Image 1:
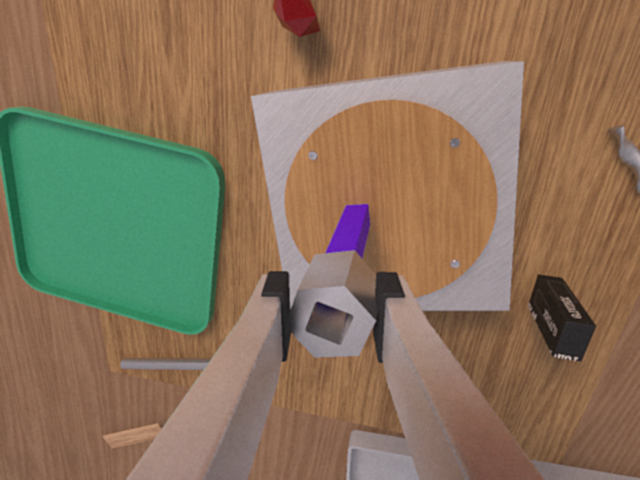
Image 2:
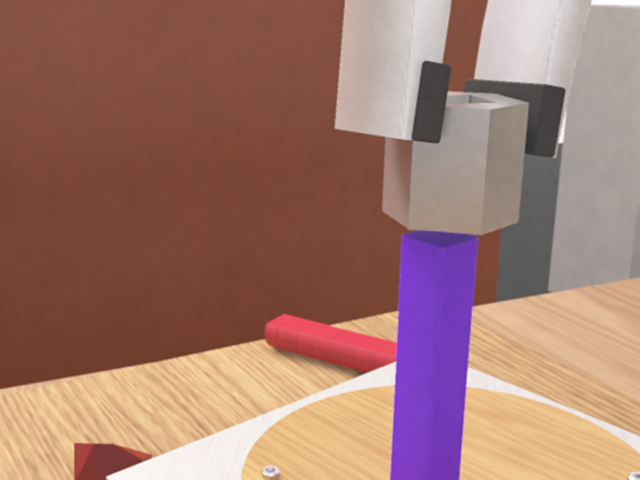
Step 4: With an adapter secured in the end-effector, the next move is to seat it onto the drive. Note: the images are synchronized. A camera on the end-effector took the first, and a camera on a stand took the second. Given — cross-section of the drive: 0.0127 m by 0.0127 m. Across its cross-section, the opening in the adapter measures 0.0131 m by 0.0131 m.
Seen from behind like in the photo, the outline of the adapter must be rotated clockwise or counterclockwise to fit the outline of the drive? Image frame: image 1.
counterclockwise

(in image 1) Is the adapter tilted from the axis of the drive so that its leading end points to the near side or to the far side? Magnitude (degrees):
0°

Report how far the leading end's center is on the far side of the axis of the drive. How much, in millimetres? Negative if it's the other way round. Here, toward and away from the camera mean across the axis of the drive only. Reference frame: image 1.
0
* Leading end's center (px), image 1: (341, 283)
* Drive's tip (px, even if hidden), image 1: (338, 275)
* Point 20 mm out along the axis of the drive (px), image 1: (329, 302)
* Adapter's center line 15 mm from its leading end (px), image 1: (334, 304)
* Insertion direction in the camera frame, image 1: [0.20, -0.40, 0.90]
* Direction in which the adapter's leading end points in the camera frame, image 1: [0.20, -0.40, 0.90]
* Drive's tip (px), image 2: (439, 236)
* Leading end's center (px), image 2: (449, 217)
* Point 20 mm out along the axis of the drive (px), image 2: (445, 149)
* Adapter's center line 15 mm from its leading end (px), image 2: (453, 152)
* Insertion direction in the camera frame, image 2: [-0.02, 0.96, 0.28]
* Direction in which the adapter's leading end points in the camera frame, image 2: [-0.02, 0.96, 0.28]
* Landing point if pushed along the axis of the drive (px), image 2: (448, 236)
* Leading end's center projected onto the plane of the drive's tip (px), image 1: (342, 277)
